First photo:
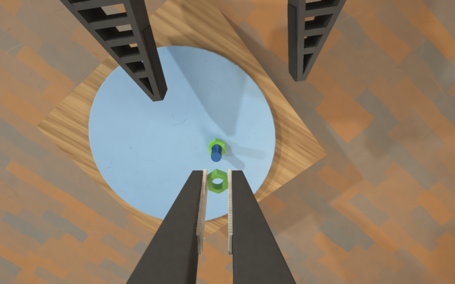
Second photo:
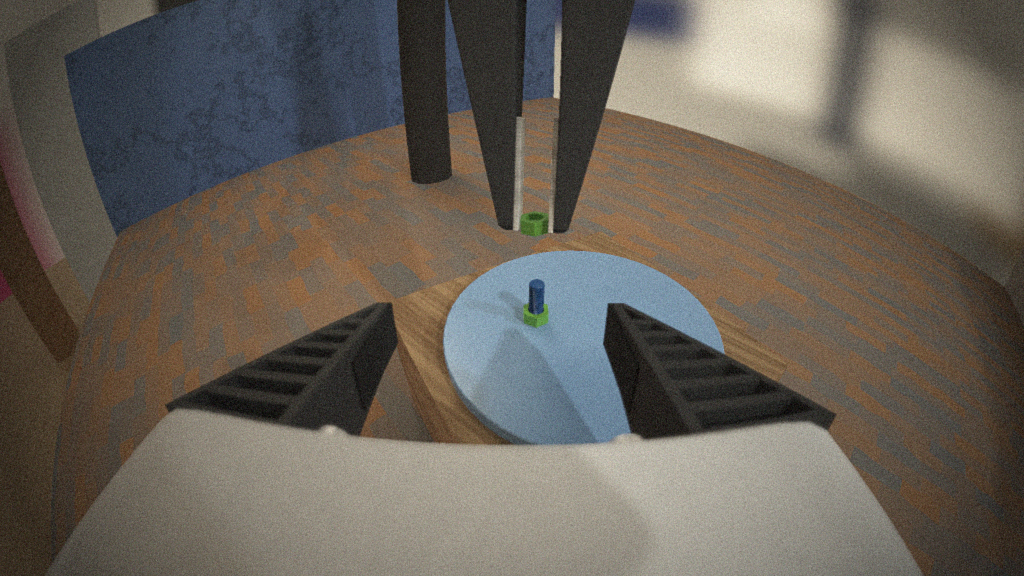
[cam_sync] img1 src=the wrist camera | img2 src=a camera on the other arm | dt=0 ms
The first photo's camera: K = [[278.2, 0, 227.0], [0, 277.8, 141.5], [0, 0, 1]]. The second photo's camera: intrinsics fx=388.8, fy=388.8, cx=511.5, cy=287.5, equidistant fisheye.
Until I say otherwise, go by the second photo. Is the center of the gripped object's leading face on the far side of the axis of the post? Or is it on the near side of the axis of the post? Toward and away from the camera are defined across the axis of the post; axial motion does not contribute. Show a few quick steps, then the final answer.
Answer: The second photo: leading end at [535, 230], post at [537, 283]
The first photo: leading end at [217, 178], post at [216, 157]
Let g be the gap along the axis, d the offset away from the second photo's camera, and s the offset to the right in the second photo
s ≈ -1.2 mm
In the second photo it looks 18.4 mm out along the axis: 0.81 g + 0.59 d = 18.4
In the first photo it looks 10.2 mm out along the axis: 0.38 g + 0.91 d + 0.17 s = 10.2
Solving: g = 20.7 mm, d = 2.8 mm
Answer: far side
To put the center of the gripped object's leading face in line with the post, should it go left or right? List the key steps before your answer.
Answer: Leading end at [535, 230], post at [537, 283]
Gap along the axis ≈ 20.9 mm
Pushed straight on, it lands at [533, 279]
Its miss has a component of 3.3 px left
Scale that way ≈ 2.66 px/mm
Offset = 3.3 / 2.66 = 1.2 mm
Answer: right
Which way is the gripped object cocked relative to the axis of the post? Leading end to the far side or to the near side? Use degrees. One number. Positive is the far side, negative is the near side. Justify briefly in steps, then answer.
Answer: If it were straight, the gripped object would be seen about 61° from end-on
It's seen about 66° from end-on
Its back end leans 66 - 61 = 5° to the far side, so its leading end points to the near side
Answer: -5
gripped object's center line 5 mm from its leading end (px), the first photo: [217, 183]
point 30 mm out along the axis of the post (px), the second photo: [539, 210]
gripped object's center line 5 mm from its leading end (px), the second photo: [534, 217]
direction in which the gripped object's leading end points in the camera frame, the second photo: [0.08, 0.84, 0.54]
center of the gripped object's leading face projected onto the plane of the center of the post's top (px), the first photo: [218, 161]
